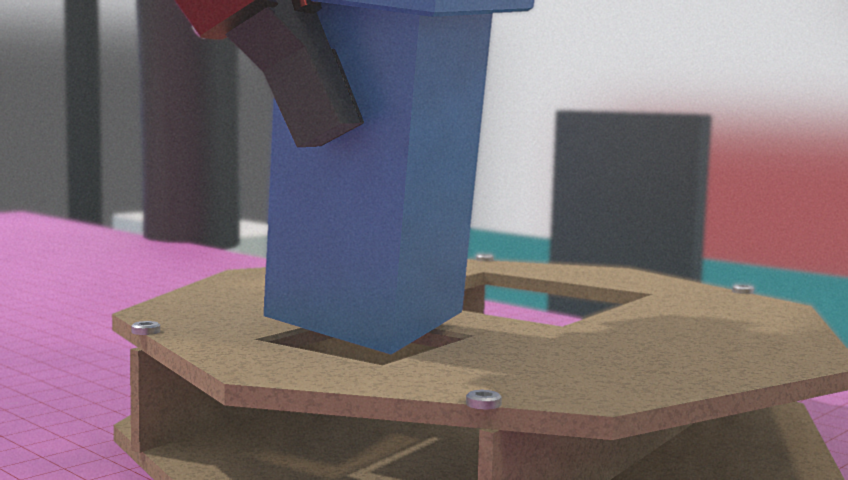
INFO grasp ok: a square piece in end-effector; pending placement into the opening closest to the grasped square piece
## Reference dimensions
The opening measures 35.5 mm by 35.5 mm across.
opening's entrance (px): (366, 337)
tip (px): (365, 314)
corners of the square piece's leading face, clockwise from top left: (263, 316), (344, 280), (462, 312), (391, 354)
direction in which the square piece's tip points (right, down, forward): [-0.09, 0.95, 0.29]
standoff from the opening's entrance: 4.3 mm
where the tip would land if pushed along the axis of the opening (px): (365, 331)
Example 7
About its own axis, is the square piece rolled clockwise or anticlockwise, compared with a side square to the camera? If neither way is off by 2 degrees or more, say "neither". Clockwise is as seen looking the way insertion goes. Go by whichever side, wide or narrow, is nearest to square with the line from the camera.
clockwise
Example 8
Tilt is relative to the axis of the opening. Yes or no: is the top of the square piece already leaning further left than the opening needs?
no
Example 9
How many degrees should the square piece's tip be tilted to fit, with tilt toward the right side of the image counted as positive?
3°
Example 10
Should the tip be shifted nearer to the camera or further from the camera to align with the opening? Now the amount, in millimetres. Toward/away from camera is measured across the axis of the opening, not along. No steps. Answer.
nearer, 6.7 mm
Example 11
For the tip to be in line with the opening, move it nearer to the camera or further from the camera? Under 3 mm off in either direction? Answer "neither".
nearer
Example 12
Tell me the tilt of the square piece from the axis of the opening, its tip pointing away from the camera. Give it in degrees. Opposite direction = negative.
9
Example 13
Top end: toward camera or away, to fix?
away
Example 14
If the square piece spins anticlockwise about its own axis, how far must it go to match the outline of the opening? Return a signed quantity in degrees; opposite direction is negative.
-6
